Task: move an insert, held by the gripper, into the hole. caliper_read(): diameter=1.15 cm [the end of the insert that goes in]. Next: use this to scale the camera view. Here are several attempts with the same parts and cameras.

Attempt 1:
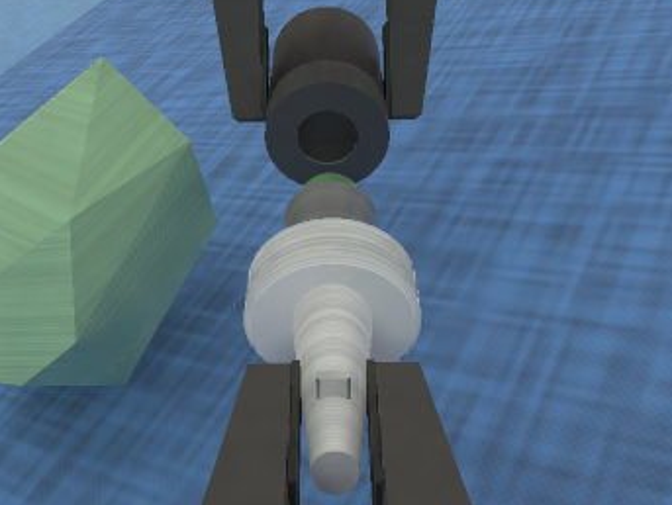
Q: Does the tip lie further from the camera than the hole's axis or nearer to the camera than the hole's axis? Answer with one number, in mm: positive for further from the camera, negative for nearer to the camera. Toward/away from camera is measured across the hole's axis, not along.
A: 6.0

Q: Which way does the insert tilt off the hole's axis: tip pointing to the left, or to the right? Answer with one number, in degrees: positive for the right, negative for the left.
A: 0
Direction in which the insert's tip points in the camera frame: [0.01, -0.55, 0.83]

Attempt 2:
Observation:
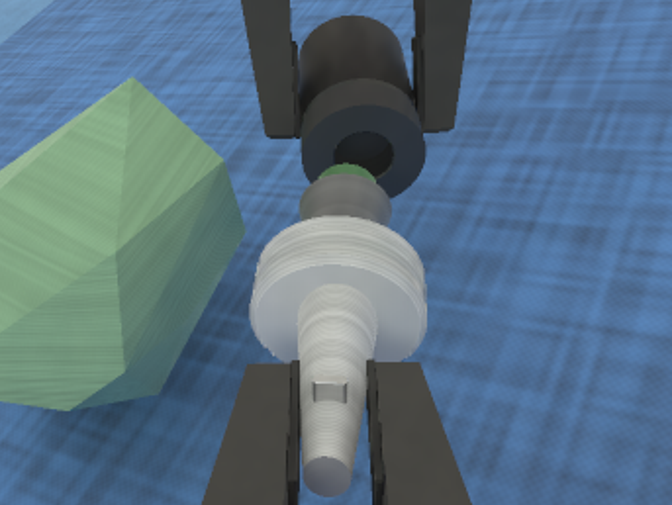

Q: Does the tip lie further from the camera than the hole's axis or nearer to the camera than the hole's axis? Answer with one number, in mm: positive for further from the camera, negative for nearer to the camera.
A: -0.9

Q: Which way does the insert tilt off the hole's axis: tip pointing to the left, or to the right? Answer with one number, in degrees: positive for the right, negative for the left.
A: 6
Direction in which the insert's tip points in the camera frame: [0.08, -0.59, 0.80]
